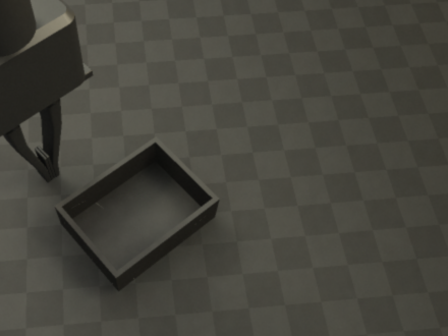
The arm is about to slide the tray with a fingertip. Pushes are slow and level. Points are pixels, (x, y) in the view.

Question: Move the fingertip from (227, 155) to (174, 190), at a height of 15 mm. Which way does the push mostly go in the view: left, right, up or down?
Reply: left

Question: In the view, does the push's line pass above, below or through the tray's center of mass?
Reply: Through it

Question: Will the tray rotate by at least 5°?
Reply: No
